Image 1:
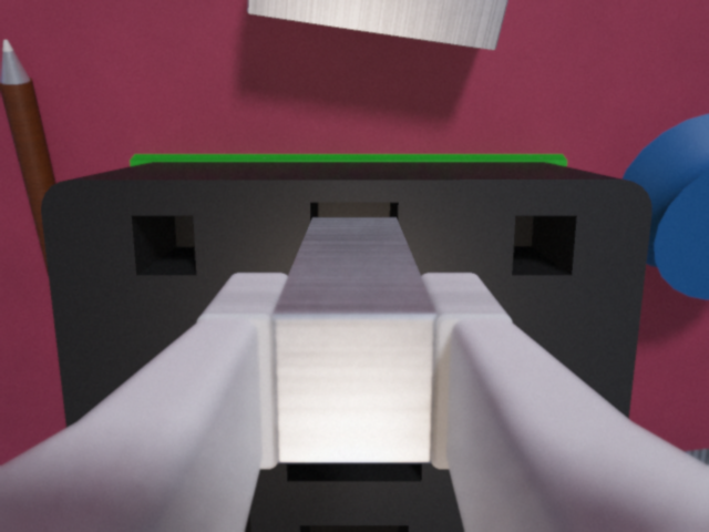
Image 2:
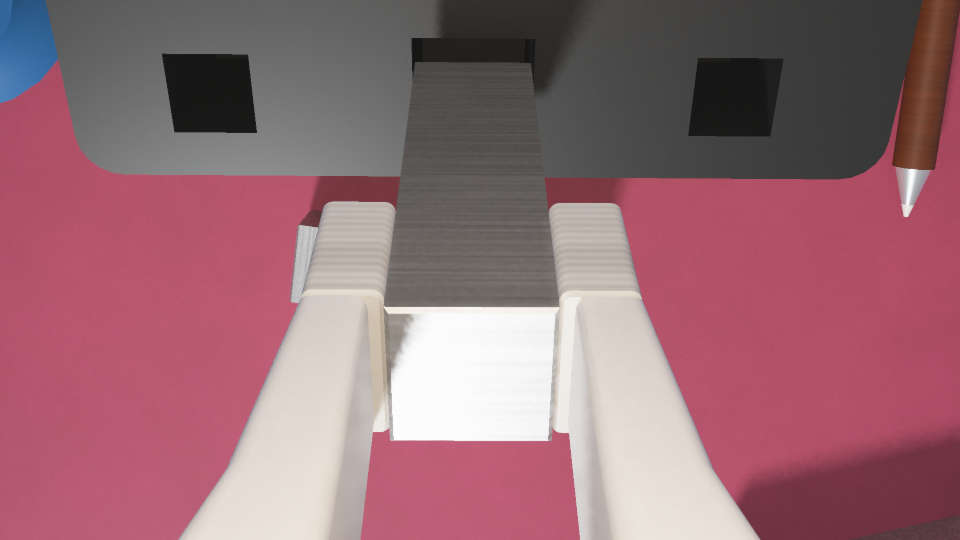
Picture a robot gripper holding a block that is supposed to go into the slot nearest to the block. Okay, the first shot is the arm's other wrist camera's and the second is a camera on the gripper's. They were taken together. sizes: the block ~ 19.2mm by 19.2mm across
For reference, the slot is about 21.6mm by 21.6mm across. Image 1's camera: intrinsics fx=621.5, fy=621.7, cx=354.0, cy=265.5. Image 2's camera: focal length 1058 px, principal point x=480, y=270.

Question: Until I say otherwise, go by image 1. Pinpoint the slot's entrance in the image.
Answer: x=354, y=245
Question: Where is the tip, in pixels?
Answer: x=354, y=258
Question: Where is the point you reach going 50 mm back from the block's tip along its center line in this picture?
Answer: x=354, y=329
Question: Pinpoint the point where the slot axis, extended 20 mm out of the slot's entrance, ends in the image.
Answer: x=354, y=264
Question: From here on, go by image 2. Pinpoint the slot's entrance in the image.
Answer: x=473, y=96
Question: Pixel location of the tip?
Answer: x=472, y=114
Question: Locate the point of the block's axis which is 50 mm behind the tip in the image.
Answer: x=471, y=272
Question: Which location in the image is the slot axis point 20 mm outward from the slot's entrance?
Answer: x=472, y=145
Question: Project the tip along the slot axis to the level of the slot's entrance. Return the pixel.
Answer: x=472, y=91
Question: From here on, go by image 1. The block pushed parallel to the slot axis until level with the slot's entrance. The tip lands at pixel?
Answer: x=354, y=249
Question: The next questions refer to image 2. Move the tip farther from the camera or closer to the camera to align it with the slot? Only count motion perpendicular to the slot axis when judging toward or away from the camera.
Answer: Farther
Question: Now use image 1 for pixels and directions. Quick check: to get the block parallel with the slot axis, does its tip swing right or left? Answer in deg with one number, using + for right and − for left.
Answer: -0.1
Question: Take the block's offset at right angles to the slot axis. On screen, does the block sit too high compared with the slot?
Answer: No
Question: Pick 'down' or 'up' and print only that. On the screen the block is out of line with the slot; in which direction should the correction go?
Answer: up
